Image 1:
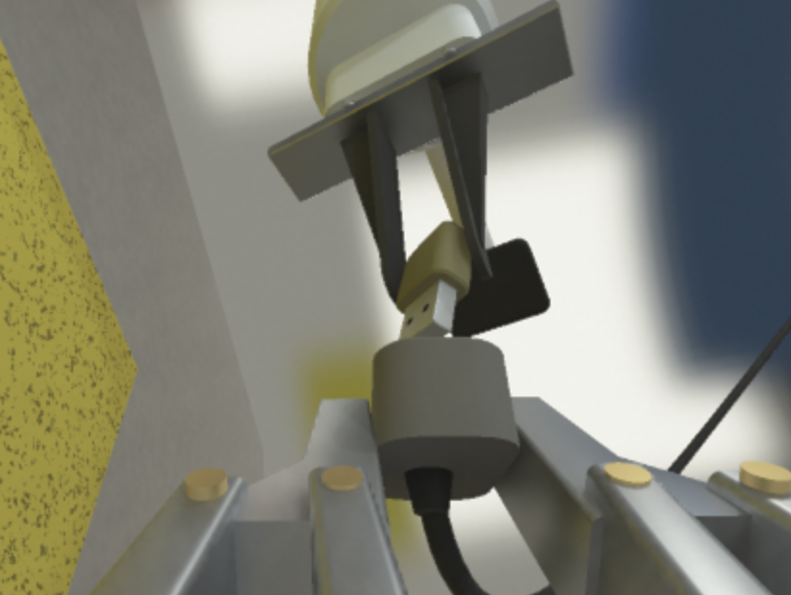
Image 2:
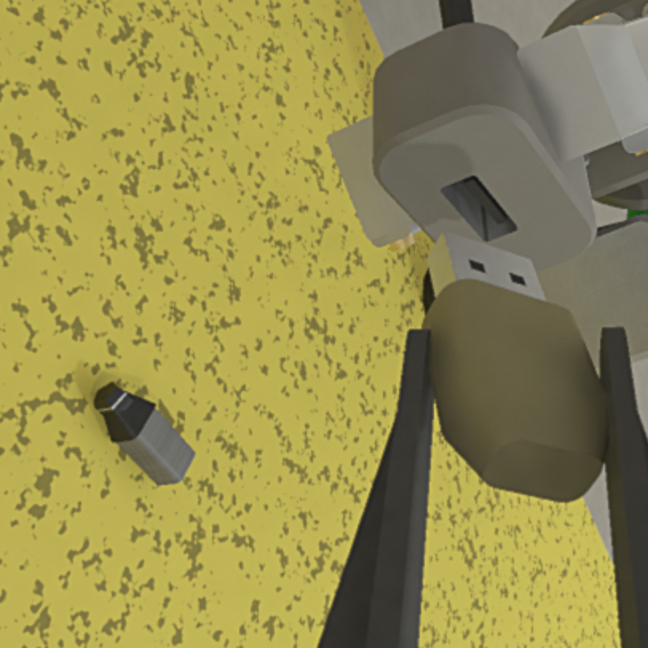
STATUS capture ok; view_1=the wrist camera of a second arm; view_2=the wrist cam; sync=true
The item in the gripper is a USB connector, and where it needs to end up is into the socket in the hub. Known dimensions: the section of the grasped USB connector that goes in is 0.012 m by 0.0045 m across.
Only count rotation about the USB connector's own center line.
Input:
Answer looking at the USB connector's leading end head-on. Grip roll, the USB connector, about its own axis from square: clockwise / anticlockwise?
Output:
Anticlockwise
